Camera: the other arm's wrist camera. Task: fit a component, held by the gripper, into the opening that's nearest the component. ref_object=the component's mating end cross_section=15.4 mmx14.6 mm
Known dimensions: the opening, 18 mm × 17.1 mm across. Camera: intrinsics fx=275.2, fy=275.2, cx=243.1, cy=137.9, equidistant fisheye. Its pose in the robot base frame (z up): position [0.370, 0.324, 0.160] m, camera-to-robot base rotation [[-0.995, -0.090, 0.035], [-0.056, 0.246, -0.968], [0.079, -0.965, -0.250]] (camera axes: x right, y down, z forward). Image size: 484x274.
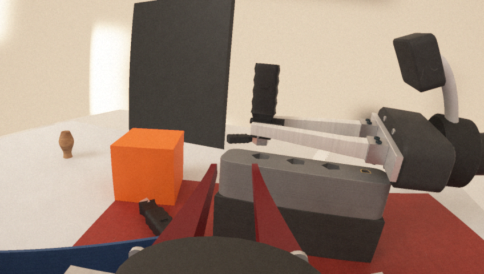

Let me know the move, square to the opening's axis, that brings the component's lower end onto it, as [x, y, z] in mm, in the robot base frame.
[-1.6, 4.3, 0.0]
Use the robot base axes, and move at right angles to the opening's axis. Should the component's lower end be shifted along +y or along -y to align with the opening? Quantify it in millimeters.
Can't tell exactly from this view: somewhere between 6.0 mm -y and 7.0 mm +y. I'd look again from closer, or from another side.
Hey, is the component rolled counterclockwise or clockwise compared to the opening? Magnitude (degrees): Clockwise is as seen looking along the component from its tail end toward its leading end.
Unclear from this view: somewhere between 21° clockwise and 8° counterclockwise. A closer look or another angle would help.
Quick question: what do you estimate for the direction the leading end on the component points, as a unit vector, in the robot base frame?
[0.00, 0.00, -1.00]
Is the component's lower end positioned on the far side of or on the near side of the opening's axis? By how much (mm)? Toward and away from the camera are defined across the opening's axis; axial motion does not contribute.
Can't tell exactly from this view: probably between 4.0 mm to the near side and 9.0 mm to the far side. I'd look again from closer, or from another side.
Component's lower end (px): (260, 143)
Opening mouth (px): (261, 156)
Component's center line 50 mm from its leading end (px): (265, 90)
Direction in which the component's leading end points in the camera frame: [-0.08, 0.97, 0.25]
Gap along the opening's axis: 10.7 mm
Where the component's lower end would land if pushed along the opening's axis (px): (259, 154)
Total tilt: 0°
